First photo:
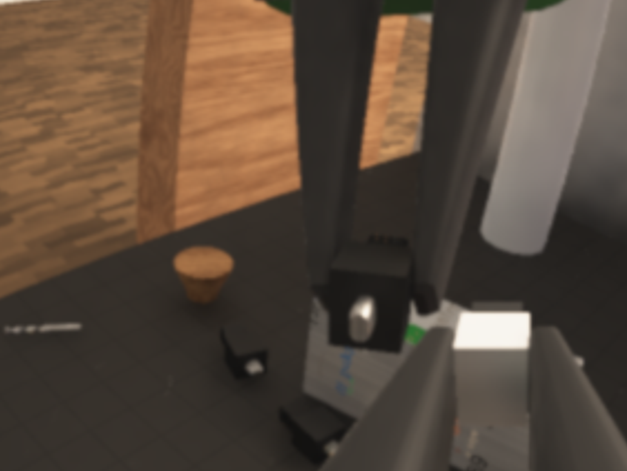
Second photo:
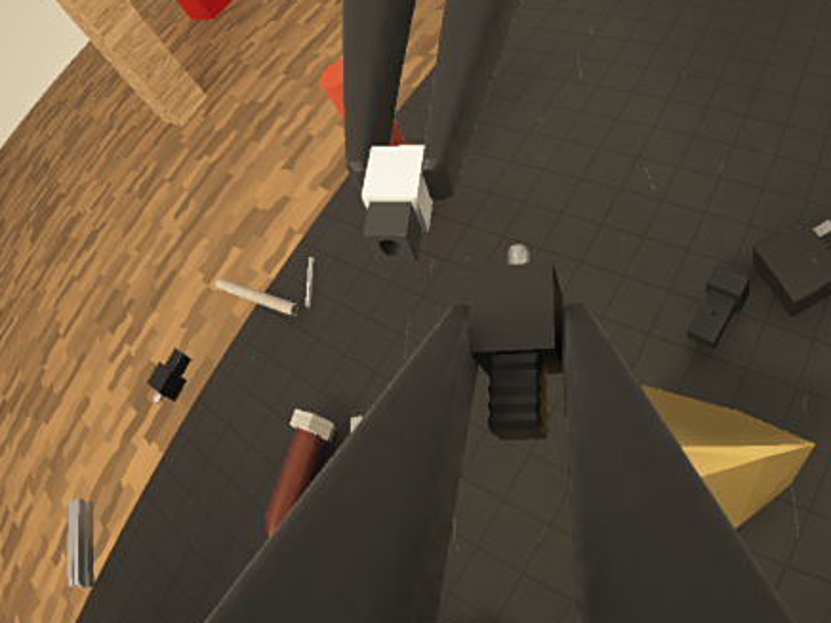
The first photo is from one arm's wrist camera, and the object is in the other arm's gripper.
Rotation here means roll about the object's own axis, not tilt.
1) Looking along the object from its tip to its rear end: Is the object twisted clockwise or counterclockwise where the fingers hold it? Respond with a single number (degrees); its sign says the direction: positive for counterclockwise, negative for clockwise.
-8
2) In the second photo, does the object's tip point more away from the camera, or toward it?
Away
